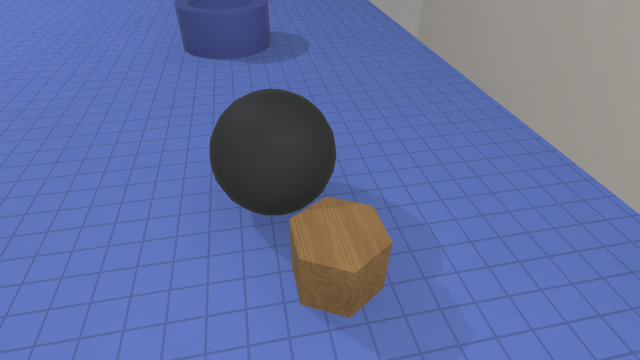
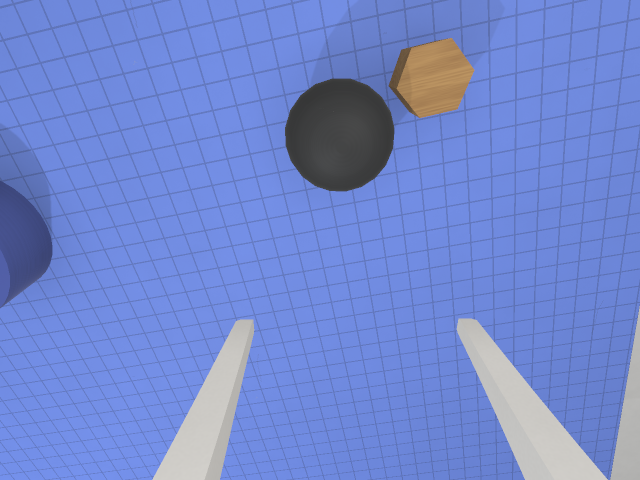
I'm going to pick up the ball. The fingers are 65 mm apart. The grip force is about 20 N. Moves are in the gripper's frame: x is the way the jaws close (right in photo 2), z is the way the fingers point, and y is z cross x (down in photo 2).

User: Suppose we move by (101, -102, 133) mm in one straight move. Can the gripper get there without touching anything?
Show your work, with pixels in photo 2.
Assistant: Path of the gripper's tip: (355, 324) to (536, 5)
Height above the table: 186 mm to 53 mm
Nothing is in the way.
Answer: Yes

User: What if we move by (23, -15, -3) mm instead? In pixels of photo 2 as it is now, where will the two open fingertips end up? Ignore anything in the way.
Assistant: (325, 290) and (546, 289)

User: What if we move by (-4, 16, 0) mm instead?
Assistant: (247, 363) and (440, 362)

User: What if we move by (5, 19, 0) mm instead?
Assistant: (274, 370) and (465, 369)

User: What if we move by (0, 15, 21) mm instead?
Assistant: (265, 323) and (435, 322)

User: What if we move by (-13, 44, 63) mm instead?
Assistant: (255, 318) and (381, 318)

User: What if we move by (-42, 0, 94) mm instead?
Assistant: (205, 217) and (325, 217)

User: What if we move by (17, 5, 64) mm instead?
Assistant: (313, 250) and (450, 249)
